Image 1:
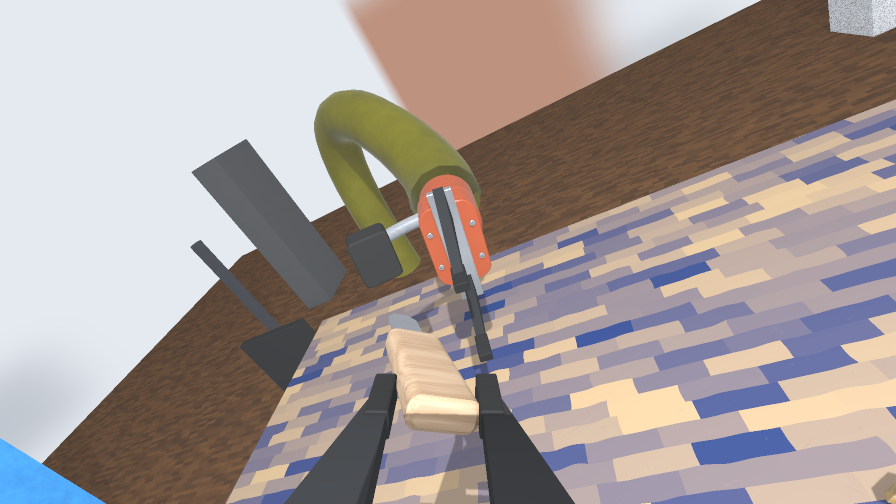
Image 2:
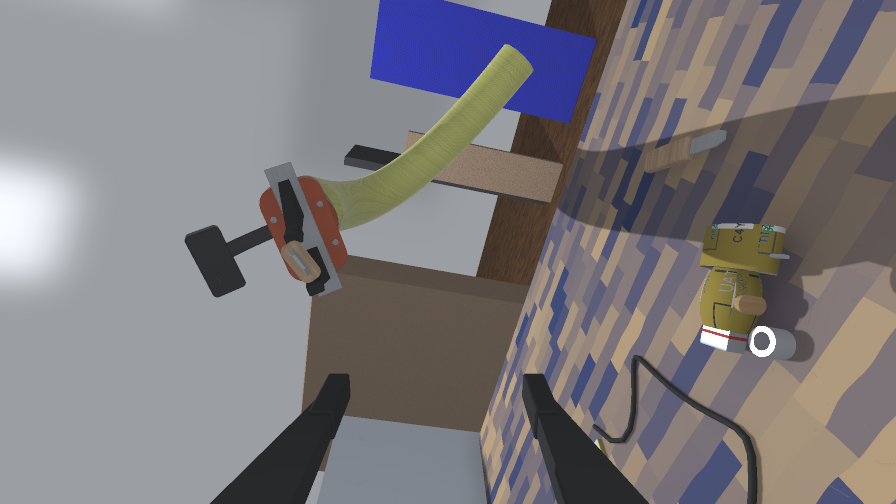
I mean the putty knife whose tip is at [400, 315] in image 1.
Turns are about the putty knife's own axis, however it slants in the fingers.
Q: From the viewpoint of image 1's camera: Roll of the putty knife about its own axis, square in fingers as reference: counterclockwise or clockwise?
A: clockwise

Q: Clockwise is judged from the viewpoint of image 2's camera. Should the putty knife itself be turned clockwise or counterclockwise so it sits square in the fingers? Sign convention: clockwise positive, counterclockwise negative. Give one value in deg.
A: 14

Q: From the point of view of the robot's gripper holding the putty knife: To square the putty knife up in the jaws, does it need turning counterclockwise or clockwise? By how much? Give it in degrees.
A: 14 degrees counterclockwise
